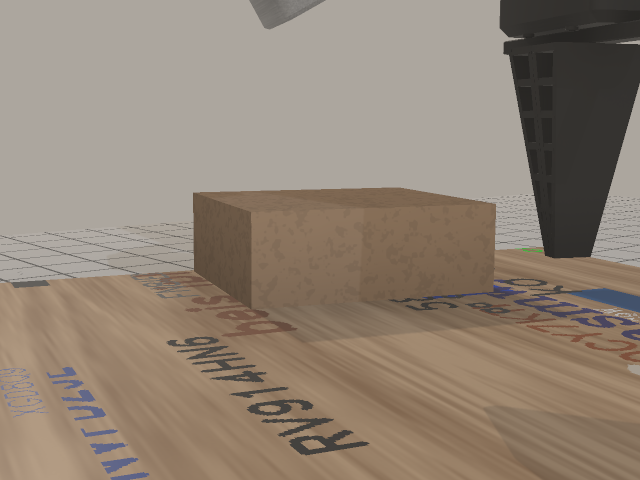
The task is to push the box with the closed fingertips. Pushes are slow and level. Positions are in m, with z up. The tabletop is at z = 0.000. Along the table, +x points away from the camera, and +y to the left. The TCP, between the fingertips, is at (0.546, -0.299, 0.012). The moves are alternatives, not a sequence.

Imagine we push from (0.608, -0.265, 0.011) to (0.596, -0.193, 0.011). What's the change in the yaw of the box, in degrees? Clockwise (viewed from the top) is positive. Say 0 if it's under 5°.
-34

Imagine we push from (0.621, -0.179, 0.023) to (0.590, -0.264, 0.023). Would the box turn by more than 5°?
Yes.

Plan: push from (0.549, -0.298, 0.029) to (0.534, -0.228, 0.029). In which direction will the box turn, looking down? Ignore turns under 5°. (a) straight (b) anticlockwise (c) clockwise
c

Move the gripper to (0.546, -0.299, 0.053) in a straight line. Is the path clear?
Yes

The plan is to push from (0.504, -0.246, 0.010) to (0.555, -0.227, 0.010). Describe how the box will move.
It slides, and turns counterclockwise by about 20° (seen from above).

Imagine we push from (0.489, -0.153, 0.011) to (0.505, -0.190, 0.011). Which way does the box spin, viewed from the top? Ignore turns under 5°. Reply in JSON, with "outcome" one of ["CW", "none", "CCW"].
{"outcome": "CCW"}

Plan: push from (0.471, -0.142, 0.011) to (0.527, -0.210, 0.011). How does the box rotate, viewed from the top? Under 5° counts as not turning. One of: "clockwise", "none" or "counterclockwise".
counterclockwise

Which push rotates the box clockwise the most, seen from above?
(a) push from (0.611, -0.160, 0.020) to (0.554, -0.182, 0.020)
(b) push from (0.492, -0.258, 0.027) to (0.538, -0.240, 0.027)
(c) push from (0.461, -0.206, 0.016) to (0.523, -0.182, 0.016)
(c)
